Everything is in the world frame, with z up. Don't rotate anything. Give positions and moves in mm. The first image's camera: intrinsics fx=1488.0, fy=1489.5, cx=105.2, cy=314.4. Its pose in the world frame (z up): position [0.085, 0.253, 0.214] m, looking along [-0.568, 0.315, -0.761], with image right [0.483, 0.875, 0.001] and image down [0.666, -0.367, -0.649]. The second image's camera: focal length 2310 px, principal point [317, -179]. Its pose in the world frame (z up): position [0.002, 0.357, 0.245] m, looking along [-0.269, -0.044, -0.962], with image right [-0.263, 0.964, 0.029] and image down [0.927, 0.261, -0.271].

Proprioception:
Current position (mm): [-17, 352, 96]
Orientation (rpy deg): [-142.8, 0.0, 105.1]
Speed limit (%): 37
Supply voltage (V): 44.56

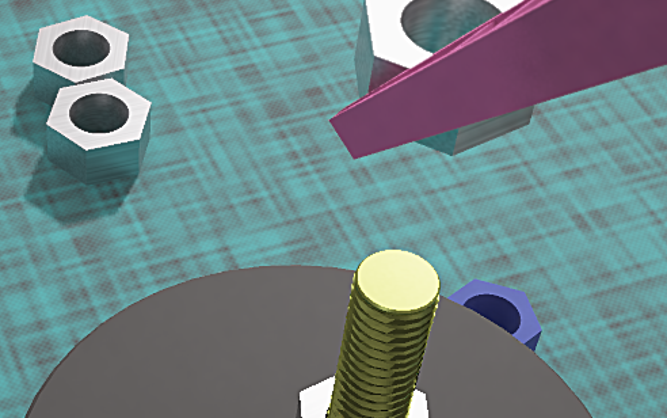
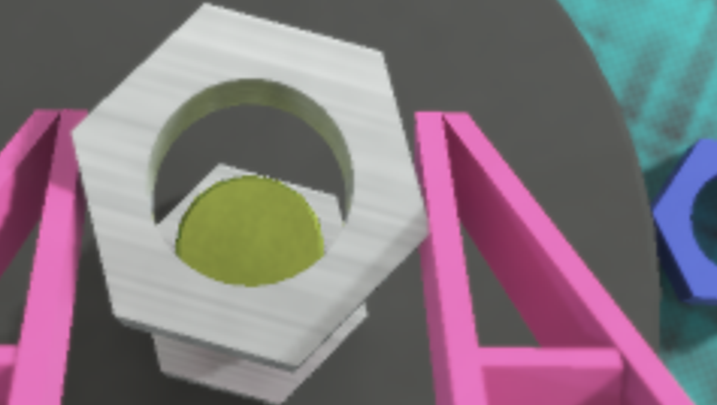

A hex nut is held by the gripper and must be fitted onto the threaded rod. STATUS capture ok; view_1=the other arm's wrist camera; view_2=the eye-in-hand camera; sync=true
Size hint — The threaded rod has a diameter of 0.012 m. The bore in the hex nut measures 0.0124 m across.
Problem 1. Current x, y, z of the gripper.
[-17, 352, 96]
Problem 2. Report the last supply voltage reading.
44.56 V
